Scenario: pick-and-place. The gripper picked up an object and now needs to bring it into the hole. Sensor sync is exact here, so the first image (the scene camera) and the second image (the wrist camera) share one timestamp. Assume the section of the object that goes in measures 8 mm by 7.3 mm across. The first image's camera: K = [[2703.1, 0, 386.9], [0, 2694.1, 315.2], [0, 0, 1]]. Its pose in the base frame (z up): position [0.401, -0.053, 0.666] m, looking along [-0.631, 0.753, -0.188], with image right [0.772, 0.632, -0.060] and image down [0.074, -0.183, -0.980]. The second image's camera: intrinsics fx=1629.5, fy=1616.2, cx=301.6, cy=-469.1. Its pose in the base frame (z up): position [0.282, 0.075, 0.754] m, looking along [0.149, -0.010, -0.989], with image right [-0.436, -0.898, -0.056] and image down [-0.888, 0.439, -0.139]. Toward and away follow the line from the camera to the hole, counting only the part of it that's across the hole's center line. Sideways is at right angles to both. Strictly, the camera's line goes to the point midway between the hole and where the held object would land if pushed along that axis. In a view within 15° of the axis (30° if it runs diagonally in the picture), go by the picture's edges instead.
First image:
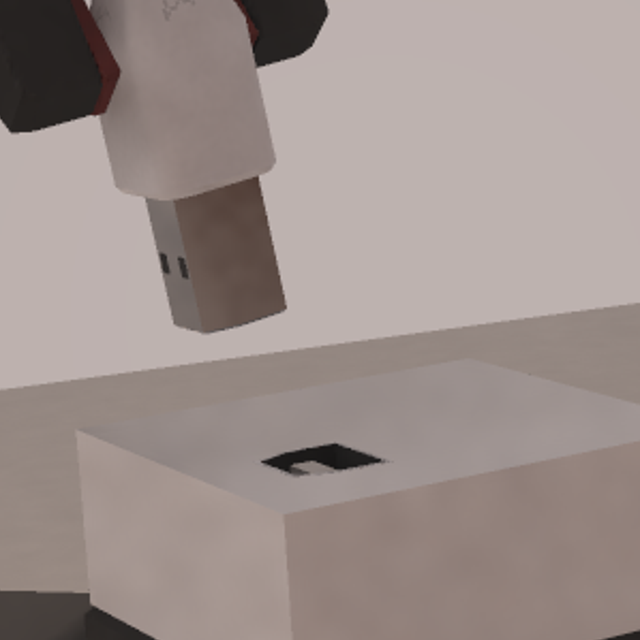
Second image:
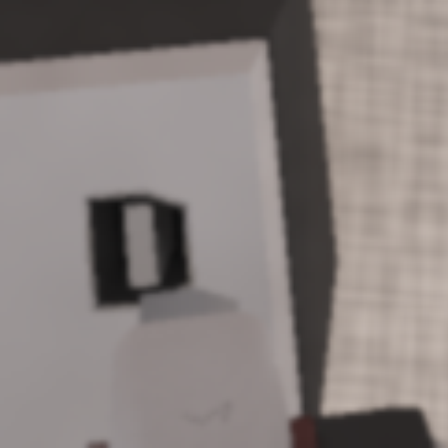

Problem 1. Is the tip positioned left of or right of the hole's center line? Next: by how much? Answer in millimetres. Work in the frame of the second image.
Right, 7 mm
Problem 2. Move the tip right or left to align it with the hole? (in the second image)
Left
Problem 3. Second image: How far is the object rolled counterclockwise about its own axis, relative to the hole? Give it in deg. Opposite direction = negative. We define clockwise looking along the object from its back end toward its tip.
-1
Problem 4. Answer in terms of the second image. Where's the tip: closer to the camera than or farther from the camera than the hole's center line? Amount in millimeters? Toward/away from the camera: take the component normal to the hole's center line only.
0 mm
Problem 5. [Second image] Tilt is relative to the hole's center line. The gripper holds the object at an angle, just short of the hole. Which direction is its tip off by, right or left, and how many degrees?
Left, 8 degrees
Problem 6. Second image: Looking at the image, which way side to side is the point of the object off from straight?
Left
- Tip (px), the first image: [227, 318]
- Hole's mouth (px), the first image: [318, 460]
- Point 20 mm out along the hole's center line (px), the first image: [303, 226]
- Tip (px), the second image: [192, 343]
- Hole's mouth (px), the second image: [139, 248]
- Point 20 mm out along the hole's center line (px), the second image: [95, 332]
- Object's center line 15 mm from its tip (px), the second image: [198, 424]
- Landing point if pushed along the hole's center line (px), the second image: [211, 289]
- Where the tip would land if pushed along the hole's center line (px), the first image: [238, 464]
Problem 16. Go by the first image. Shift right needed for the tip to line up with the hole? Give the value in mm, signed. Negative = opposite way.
+7
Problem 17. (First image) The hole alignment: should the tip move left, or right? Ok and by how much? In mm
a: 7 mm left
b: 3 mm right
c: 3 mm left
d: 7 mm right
d
